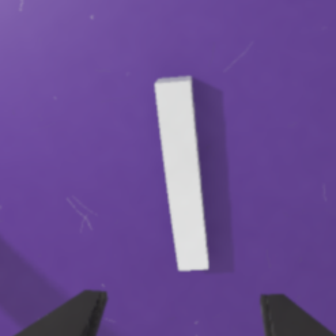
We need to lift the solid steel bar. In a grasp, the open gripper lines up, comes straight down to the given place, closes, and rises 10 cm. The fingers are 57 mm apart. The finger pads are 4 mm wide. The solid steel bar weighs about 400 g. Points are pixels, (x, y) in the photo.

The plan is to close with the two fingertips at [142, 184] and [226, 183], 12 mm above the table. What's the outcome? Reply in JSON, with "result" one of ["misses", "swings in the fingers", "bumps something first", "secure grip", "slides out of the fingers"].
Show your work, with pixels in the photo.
Way in: clear.
The fingers overlap it by 5 mm from their tips.
Width at the pads: 21 mm
Once gripped, the pads press on it head-on.
Weight: about 400 g
Center of mass: [184, 180], 1 mm horizontally from the middle of where it's gripped
The pads can hold that.
Answer: {"result": "secure grip"}
